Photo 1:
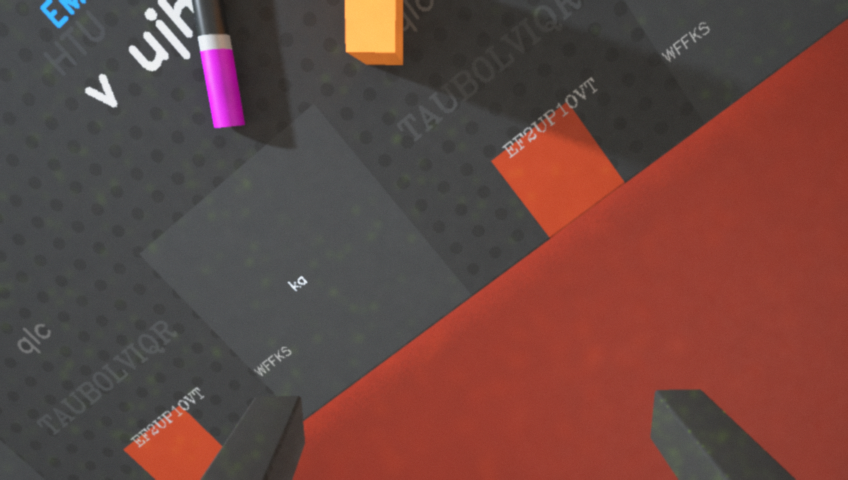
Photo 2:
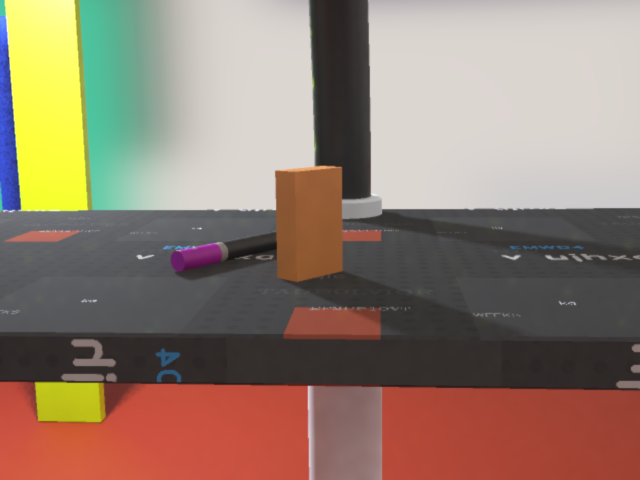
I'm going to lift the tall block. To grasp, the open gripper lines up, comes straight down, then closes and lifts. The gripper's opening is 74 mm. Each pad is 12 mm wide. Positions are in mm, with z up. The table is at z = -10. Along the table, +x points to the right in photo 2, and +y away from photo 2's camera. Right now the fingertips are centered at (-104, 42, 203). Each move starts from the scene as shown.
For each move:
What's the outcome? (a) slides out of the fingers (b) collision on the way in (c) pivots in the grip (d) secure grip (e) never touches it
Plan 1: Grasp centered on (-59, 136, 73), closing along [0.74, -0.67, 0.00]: e
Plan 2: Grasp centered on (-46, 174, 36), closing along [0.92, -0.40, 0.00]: a
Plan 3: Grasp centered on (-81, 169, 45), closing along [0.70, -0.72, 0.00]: b
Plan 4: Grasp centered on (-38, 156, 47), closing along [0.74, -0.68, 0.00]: d
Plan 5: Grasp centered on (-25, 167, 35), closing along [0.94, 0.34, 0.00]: b
